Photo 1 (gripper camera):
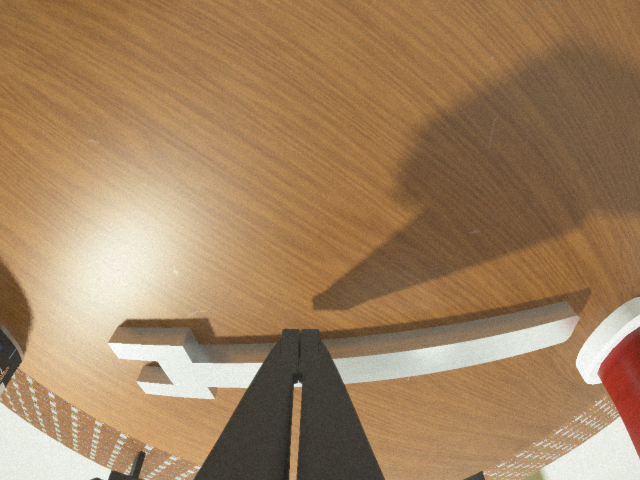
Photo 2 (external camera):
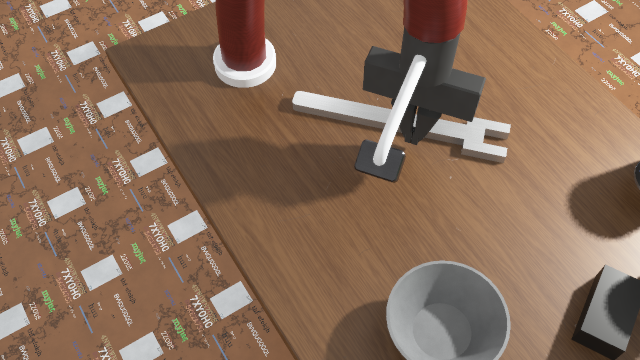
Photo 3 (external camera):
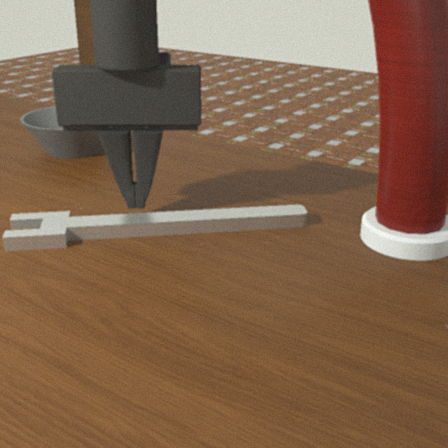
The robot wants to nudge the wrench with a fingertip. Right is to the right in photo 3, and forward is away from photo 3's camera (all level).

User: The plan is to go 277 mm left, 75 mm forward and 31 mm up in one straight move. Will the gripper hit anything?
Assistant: No
